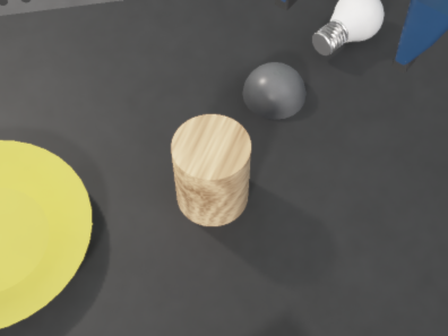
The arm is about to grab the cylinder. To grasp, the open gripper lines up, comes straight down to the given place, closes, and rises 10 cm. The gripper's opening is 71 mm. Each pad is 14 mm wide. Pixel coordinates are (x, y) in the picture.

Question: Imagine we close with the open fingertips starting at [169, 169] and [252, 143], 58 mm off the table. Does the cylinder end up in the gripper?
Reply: Yes.
